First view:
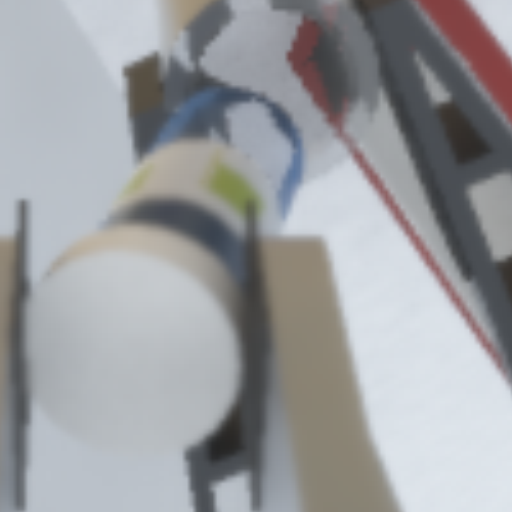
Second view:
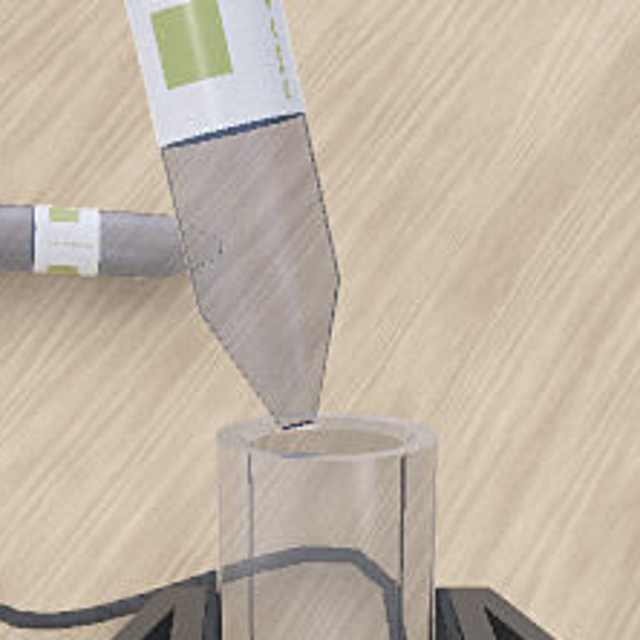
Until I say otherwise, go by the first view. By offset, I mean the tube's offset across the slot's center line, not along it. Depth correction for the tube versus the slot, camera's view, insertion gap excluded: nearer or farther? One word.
nearer
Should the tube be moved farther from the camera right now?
No
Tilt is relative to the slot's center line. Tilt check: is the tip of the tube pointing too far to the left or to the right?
right
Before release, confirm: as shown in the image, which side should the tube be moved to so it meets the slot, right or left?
Right
